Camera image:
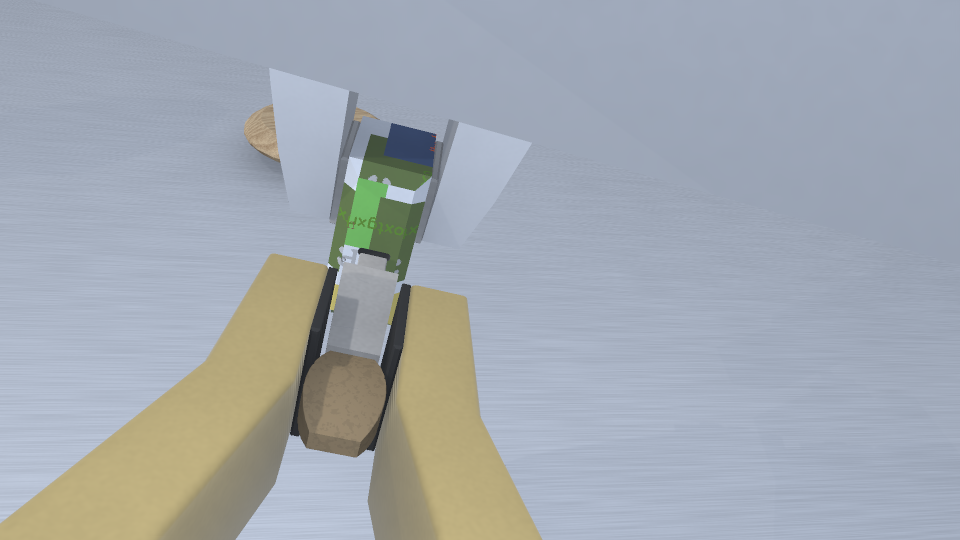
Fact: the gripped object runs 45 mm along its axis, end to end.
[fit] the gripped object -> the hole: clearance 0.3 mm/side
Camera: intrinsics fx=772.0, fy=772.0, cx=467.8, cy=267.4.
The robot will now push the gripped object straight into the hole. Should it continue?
Yes. It's lined up and straight, so push it straight in.

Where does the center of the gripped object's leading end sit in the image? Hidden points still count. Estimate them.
x=373, y=257

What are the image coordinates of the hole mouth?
x=374, y=254

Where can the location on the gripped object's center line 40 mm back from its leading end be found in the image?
x=339, y=417

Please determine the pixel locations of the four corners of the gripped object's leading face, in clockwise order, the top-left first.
x=360, y=252, x=387, y=258, x=386, y=262, x=359, y=256

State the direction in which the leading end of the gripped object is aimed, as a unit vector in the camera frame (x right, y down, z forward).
[0.01, -0.53, 0.85]

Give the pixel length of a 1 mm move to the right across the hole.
5.8

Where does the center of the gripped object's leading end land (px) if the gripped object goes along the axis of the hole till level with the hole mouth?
x=374, y=254

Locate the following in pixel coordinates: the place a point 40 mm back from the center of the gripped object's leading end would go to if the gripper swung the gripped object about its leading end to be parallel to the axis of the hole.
x=339, y=417
